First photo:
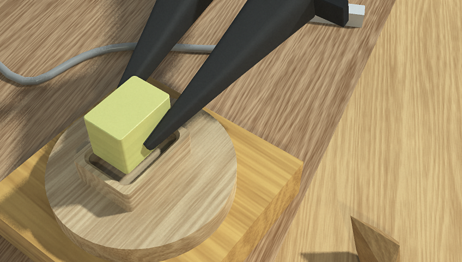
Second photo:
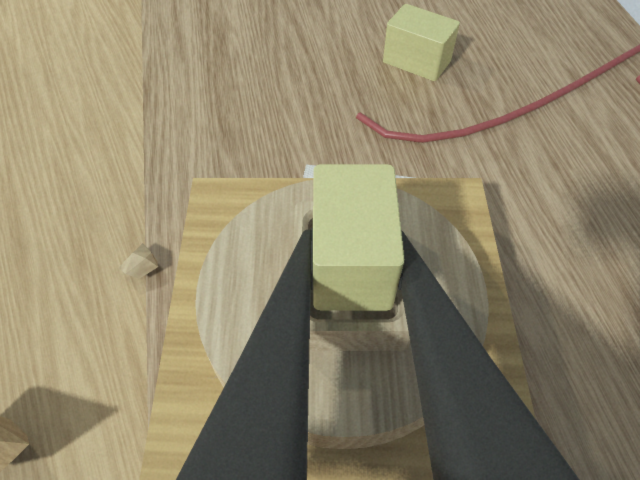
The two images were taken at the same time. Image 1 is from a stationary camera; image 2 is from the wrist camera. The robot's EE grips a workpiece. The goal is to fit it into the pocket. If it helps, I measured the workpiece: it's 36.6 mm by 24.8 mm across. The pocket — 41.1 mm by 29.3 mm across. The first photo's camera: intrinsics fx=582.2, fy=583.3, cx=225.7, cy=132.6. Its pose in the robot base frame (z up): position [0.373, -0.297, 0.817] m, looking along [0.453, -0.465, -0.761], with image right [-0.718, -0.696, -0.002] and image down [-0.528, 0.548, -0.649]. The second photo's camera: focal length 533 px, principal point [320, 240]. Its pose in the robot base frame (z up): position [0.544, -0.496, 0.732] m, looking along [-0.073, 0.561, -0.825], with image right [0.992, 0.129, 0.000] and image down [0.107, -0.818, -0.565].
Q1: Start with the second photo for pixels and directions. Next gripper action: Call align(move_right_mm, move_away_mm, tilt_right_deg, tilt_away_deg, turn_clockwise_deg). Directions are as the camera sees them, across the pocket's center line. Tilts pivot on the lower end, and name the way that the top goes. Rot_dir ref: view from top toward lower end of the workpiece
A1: align(-0.1, 1.3, 0, 0, 0)
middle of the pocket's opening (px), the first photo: [132, 145]
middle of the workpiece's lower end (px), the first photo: [133, 141]
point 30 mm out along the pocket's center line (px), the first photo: [125, 106]
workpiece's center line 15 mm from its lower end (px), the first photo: [130, 122]
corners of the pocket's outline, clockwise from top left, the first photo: [84, 157], [138, 110], [179, 134], [126, 185]
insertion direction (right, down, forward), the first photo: [0.00, 0.65, 0.76]
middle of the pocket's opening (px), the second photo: [351, 261]
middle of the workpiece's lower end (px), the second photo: [351, 260]
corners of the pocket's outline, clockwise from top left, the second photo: [308, 212], [390, 212], [400, 316], [306, 316]
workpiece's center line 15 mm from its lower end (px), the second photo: [354, 234]
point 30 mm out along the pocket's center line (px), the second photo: [356, 205]
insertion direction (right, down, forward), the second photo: [0.00, 0.57, 0.82]
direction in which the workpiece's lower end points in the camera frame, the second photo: [0.00, 0.56, 0.83]
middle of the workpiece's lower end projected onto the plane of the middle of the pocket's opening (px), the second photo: [351, 264]
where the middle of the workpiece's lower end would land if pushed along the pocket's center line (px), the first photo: [134, 144]
